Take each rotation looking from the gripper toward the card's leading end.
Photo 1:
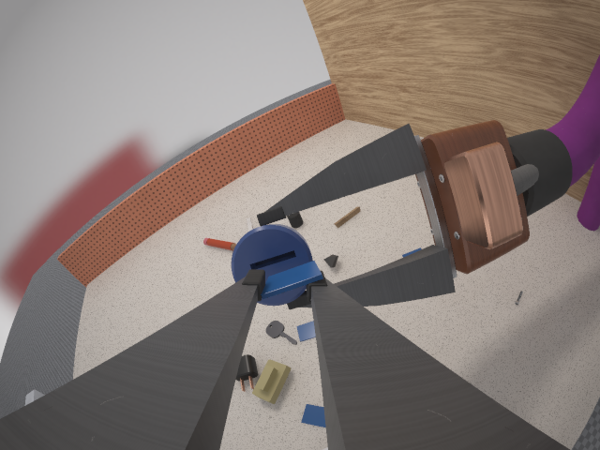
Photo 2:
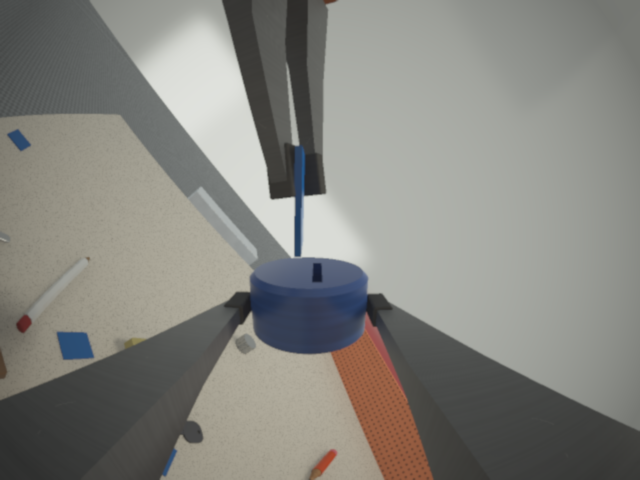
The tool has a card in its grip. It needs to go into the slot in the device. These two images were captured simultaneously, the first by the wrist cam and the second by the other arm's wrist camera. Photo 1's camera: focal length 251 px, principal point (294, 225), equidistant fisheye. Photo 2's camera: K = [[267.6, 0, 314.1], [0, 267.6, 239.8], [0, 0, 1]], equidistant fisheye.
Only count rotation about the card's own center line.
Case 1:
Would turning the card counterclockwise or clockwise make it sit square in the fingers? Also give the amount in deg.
21° clockwise
